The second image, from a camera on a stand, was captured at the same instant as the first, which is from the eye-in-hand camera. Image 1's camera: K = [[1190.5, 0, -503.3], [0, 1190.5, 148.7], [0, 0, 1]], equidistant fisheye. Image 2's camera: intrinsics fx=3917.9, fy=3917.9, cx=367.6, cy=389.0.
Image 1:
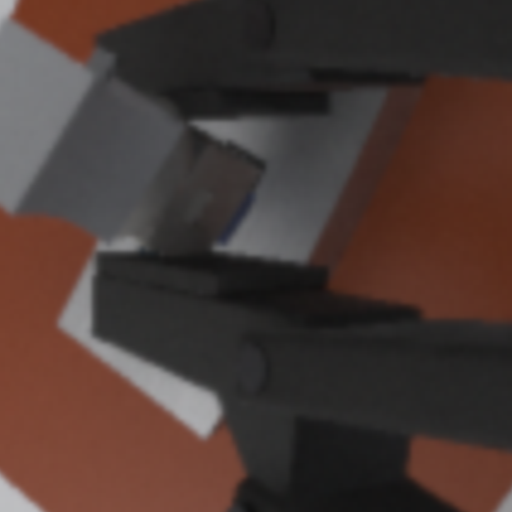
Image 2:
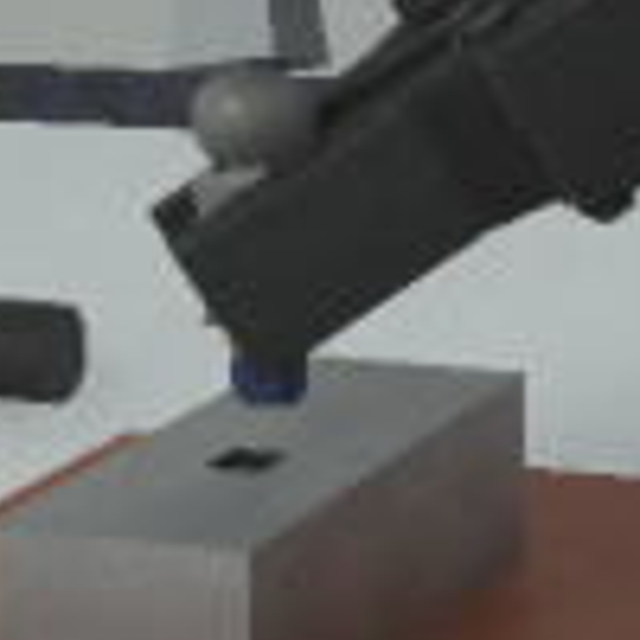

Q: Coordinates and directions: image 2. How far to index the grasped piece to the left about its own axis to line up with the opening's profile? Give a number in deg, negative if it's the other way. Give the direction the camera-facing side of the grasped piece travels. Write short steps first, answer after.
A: Across its tip, its midline runs from [255, 407] to [287, 404]
Matched to the opening, that would run from [254, 407] to [287, 404]
So it's rolled about 2° to the left
Final answer: -2
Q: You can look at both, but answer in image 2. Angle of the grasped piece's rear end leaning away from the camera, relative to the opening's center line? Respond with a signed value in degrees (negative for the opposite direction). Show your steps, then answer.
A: If it were straight, the grasped piece would be seen about 76° from end-on
It's seen about 91° from end-on
Its rear end leans 91 - 76 = 15° further from the camera, so its tip points nearer to the camera
Final answer: 15
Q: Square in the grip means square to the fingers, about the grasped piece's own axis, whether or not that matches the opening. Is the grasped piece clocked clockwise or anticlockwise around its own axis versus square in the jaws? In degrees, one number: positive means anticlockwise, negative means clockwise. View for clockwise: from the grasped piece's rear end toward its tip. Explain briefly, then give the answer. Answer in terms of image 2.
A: Across its tip, its midline runs from [255, 407] to [287, 404]
Square in the fingers, that would run from [253, 407] to [289, 405]
So it's rolled about 31° clockwise
Final answer: -31
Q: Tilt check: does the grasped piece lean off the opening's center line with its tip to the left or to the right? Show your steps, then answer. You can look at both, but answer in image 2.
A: Tip at [271, 406]
30 mm back along its center line: [254, 119]
If it were straight, that would be at [267, 122]
The difference has a component of 13.7 px to the left
At about 9.66 px/mm, that's 13.7 / 9.66 = 1.4 mm
Its rear end leans asin(1.4 / 30) = 3° that way, so its tip points to the right
Final answer: right
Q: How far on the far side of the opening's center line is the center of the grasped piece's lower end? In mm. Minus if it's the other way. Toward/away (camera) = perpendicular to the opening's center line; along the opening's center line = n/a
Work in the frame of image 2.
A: -3.5
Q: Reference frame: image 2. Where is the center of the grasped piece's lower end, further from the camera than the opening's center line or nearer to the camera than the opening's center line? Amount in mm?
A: 3.5 mm nearer
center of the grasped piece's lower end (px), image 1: [232, 213]
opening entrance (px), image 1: [234, 179]
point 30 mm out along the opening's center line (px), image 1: [139, 201]
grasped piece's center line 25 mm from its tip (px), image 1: [150, 175]
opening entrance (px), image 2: [246, 460]
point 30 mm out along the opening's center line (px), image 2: [242, 180]
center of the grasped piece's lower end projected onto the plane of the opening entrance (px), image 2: [272, 468]
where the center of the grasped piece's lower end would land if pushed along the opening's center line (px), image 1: [250, 208]
